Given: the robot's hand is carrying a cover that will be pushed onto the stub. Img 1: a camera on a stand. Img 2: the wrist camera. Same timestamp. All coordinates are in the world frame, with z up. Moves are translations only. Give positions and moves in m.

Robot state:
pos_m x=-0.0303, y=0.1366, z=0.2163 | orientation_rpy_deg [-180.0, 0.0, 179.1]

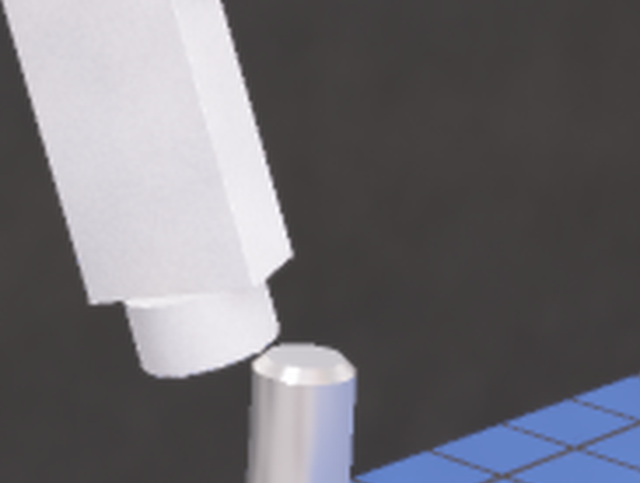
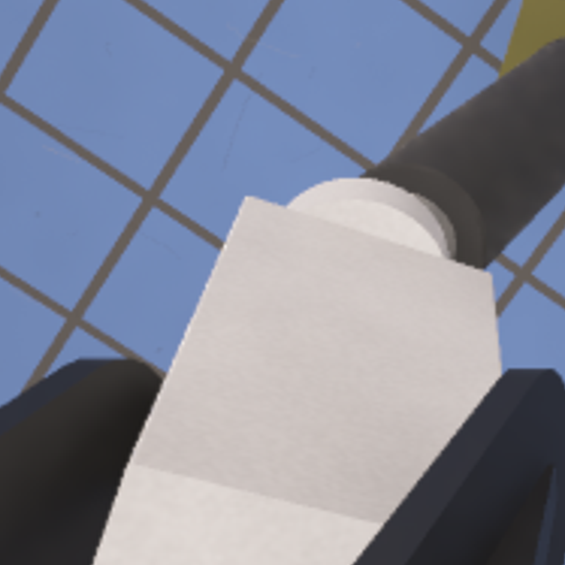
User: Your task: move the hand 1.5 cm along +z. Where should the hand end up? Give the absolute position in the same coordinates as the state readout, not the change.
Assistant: x=-0.0303, y=0.1366, z=0.2313
